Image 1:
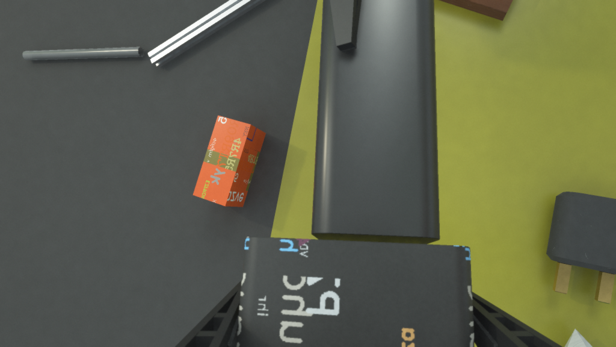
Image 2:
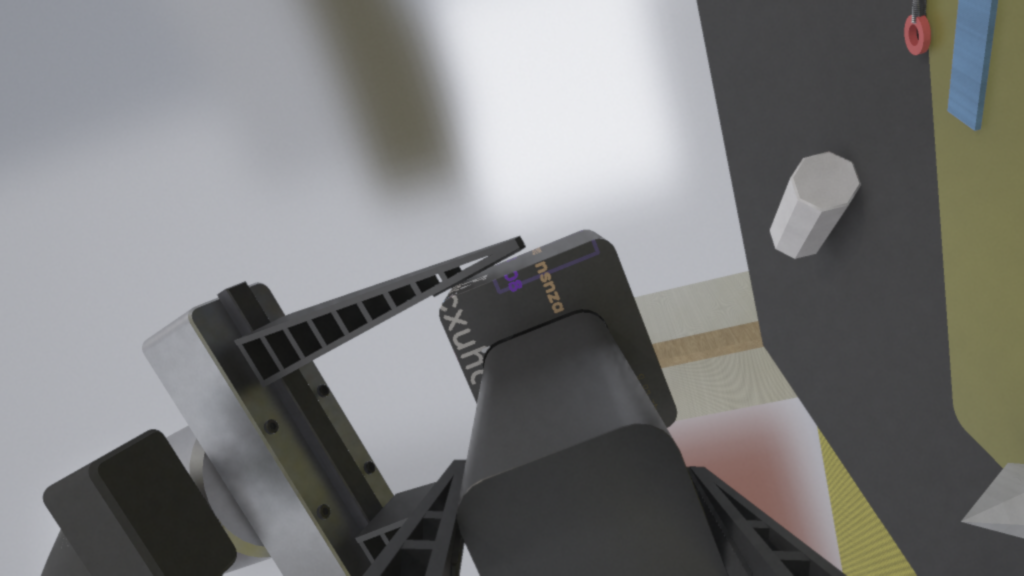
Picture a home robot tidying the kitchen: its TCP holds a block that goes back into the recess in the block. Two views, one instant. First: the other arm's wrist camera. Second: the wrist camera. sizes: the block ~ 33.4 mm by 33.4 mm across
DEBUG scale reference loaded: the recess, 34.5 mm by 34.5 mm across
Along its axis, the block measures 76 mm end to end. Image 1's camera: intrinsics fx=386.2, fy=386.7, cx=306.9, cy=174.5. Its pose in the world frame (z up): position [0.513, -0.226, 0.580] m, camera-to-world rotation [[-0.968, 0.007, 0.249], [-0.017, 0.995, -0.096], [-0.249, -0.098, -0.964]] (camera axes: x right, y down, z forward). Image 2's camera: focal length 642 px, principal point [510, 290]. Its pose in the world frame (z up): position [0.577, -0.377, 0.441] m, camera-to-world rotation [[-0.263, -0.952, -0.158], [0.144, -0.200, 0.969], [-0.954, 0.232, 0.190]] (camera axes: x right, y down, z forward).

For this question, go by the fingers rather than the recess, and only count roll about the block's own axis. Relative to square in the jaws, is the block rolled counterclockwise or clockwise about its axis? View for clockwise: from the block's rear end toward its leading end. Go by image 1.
counterclockwise
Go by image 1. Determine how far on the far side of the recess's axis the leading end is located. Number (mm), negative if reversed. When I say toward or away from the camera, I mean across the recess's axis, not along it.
0.1
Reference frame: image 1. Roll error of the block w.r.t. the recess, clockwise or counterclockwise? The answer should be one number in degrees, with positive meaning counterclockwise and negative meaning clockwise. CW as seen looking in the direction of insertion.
0
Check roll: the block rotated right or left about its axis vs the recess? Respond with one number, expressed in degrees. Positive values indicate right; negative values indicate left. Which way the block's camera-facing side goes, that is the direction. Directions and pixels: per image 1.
0
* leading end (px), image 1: [372, 239]
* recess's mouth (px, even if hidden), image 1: [372, 246]
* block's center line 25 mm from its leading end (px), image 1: [373, 156]
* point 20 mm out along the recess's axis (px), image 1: [373, 179]
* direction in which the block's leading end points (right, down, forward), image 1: [-0.05, 0.97, -0.23]
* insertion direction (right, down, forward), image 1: [-0.05, 0.97, -0.23]
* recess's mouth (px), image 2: [560, 384]
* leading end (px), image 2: [561, 387]
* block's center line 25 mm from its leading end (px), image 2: [568, 422]
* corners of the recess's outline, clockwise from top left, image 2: [474, 349], [597, 301], [644, 419], [524, 465]
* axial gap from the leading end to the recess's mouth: 2.0 mm
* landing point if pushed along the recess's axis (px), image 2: [560, 384]
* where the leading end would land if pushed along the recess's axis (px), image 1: [372, 246]
